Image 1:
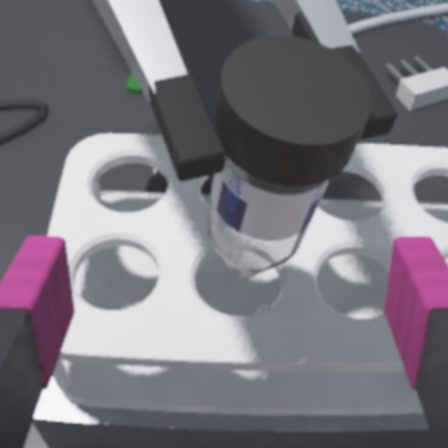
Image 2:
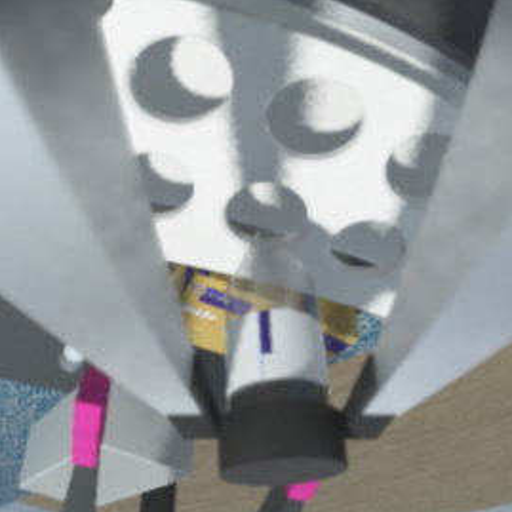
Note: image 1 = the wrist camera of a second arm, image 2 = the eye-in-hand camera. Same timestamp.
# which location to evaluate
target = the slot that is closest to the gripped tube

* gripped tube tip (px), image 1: [241, 269]
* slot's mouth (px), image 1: [238, 275]
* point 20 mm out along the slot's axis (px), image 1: [242, 236]
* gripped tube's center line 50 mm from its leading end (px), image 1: [274, 164]
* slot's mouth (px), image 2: [266, 219]
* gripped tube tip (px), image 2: [266, 233]
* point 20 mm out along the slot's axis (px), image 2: [265, 261]
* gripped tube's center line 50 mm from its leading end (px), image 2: [276, 376]
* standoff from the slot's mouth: 5.6 mm
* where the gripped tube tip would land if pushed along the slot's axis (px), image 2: [266, 222]
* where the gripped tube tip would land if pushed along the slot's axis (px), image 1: [240, 280]

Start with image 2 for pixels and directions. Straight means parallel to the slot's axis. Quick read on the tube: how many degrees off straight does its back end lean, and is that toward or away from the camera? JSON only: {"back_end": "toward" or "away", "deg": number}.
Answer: {"back_end": "away", "deg": 7}

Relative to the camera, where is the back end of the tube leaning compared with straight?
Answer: Away from the camera

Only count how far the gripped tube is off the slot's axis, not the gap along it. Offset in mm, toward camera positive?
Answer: -1.7 mm

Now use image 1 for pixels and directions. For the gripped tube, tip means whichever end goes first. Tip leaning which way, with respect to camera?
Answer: Away from the camera.

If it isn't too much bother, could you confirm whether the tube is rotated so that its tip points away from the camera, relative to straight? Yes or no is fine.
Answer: Yes
